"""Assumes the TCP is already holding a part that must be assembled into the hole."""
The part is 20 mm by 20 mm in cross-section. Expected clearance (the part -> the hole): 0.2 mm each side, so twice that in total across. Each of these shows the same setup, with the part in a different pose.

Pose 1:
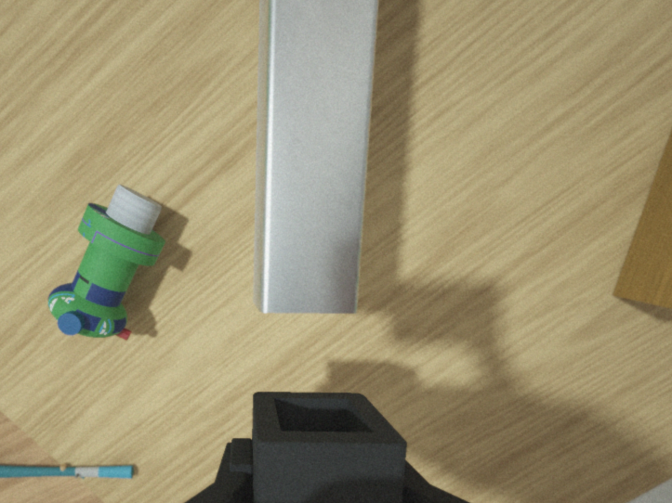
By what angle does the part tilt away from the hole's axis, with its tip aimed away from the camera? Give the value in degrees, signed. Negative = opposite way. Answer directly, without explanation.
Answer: 1
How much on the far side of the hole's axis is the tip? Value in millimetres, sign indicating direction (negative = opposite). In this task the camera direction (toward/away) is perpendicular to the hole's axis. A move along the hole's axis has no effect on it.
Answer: -3
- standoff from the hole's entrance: 26 mm

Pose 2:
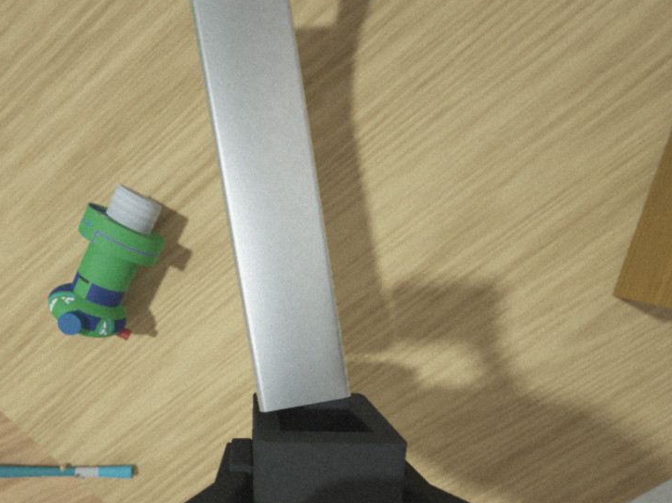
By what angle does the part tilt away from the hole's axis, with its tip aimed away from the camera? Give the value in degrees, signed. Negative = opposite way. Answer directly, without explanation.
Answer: -3
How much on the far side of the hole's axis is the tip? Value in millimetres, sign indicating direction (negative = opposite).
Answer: -1
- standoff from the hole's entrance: 5 mm

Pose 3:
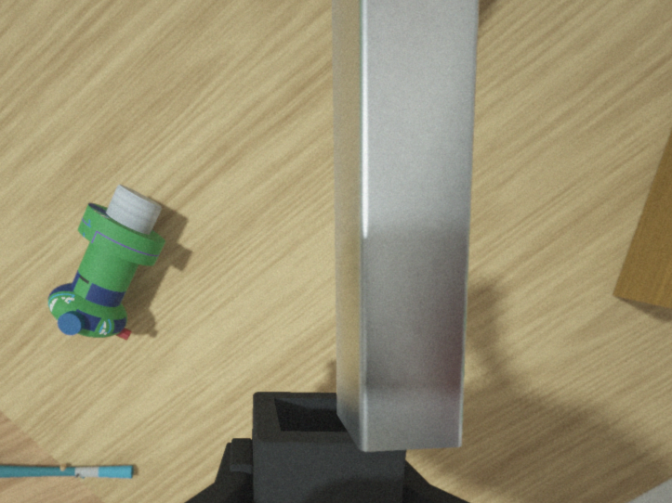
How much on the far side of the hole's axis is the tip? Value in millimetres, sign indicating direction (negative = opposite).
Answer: -5
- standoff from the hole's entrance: 1 mm

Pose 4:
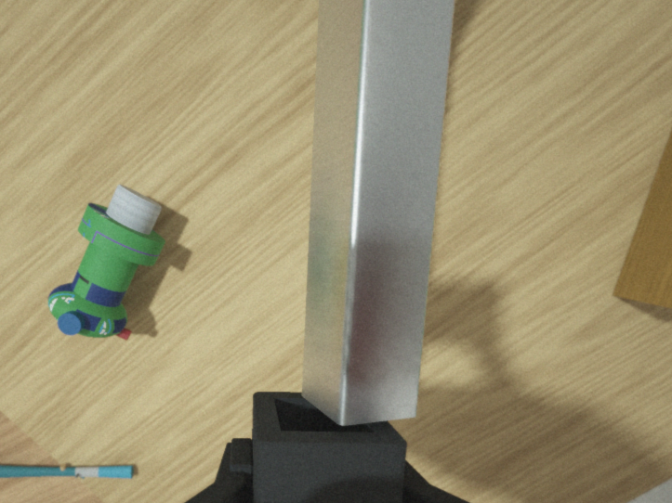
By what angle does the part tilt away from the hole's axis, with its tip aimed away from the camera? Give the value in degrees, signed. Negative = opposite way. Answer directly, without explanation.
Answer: 0
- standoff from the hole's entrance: 2 mm

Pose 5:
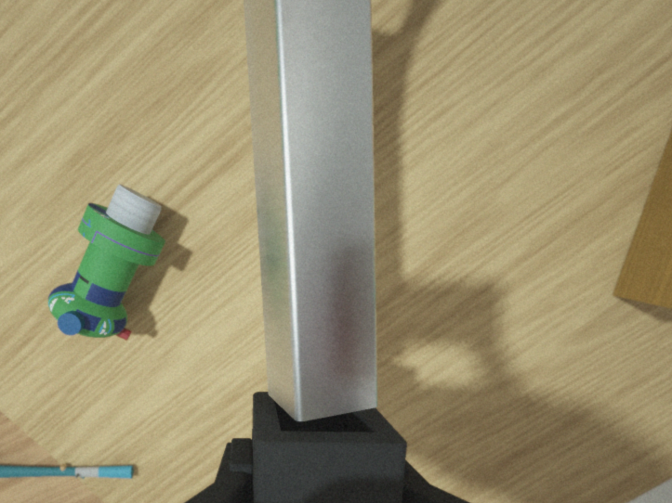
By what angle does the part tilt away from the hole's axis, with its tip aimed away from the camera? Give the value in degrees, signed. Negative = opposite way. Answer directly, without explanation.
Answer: 1
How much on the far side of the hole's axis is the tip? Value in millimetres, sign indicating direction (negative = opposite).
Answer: 0
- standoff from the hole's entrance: 4 mm

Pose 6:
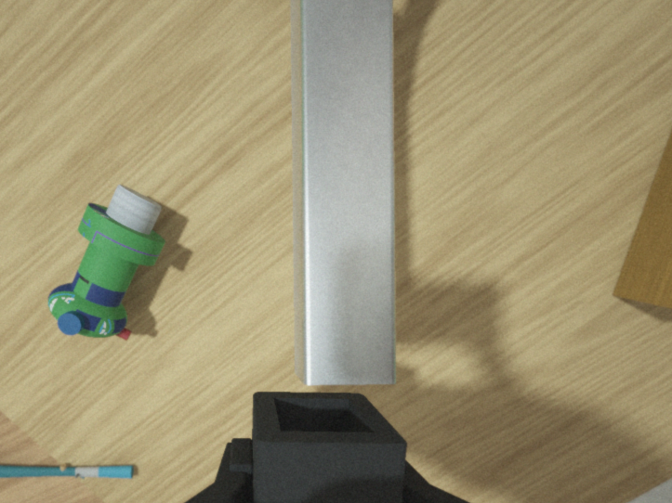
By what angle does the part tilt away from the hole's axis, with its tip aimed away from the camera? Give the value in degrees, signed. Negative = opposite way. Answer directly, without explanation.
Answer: -8
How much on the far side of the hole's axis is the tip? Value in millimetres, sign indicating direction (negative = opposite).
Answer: 1
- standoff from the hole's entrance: 9 mm

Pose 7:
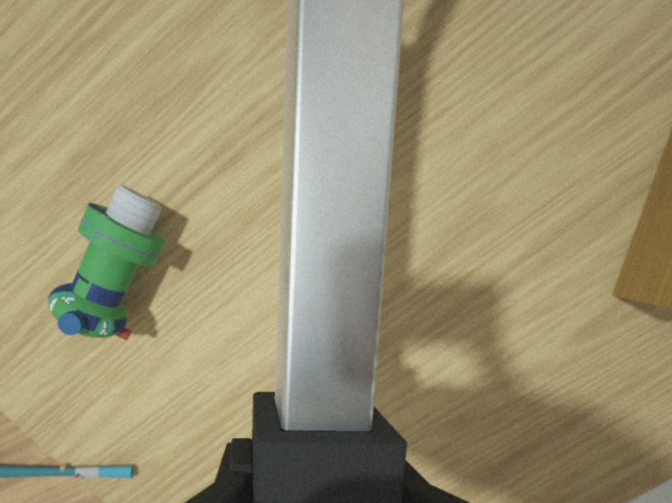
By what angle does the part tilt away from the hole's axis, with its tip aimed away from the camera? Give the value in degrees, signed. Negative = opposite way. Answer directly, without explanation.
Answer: 0
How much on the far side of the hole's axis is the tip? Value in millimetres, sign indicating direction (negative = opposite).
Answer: 0
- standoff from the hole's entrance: 0 mm
